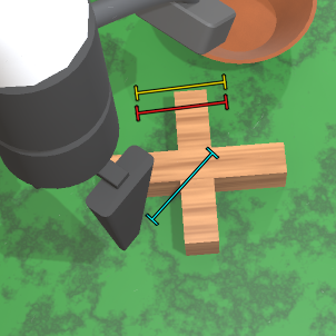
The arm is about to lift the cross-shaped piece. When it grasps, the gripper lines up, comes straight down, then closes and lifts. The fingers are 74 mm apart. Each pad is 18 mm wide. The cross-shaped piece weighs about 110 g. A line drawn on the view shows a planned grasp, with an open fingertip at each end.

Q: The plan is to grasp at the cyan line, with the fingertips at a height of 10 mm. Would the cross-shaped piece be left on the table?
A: Yes
